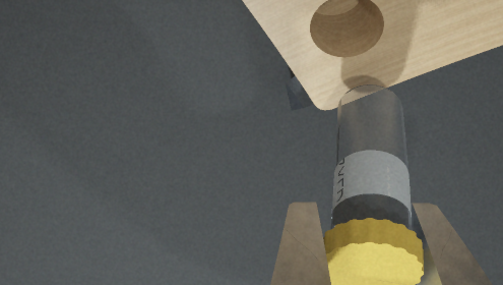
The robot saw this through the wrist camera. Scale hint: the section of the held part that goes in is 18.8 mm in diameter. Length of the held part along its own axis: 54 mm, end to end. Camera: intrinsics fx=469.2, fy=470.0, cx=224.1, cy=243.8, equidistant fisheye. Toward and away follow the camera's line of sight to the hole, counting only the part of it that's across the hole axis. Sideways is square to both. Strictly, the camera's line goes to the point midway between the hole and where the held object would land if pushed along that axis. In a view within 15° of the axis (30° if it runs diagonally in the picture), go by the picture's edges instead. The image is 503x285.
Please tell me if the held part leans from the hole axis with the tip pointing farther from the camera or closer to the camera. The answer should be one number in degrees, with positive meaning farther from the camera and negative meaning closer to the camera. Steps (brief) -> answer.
If it were straight, the held part would be seen about 44° from end-on
It's seen about 40° from end-on
Its tail end leans 44 - 40 = 4° closer to the camera, so its tip points farther from the camera
So: 4
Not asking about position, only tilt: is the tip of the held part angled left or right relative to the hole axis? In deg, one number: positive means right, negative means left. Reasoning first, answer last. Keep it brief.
Tip at (370, 108)
50 mm back along its center line: (370, 257)
If it were straight, that would be at (409, 261)
The difference has a component of 36.5 px left
At about 4.43 px/mm, that's 36.5 / 4.43 = 8.2 mm
Its tail end leans asin(8.2 / 50) = 9° that way, so its tip points right
So: 9
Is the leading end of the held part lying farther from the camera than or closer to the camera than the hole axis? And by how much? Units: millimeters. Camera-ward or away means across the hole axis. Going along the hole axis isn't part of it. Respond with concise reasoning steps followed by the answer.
Tip at (370, 108), hole at (347, 27)
Gap along the axis ≈ 9.6 mm
Pushed straight in, it lands at (363, 87)
Its miss has a component of 62.3 px farther from the camera
Scale that way ≈ 2.77 px/mm
Offset = 62.3 / 2.77 = 22.5 mm
So: Farther, 22.5 mm
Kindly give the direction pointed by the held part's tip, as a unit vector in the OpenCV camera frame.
[0.19, -0.83, 0.52]
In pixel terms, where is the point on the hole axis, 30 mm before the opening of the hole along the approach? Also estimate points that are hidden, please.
(371, 98)
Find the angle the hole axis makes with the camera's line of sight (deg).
34 degrees
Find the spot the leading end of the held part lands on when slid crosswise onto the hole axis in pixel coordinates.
(354, 46)
